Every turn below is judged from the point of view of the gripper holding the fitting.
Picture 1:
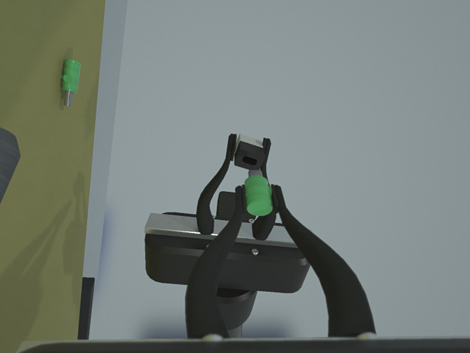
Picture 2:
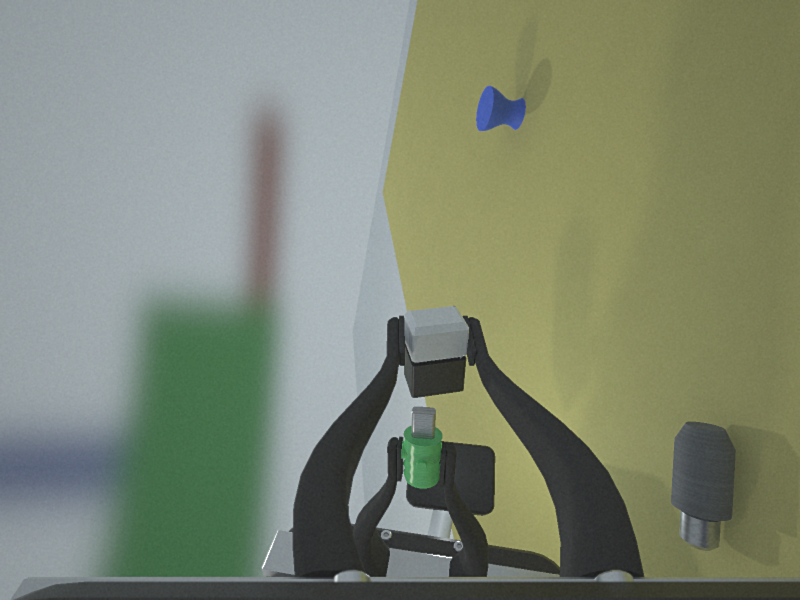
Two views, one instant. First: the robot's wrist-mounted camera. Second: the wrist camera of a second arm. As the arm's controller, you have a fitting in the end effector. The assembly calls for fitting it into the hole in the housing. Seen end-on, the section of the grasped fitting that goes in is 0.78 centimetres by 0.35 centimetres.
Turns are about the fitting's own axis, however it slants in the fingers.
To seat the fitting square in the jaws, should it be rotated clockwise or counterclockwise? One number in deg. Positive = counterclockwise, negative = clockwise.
4
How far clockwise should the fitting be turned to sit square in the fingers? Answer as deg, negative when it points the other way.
-4
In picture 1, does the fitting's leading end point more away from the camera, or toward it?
Away
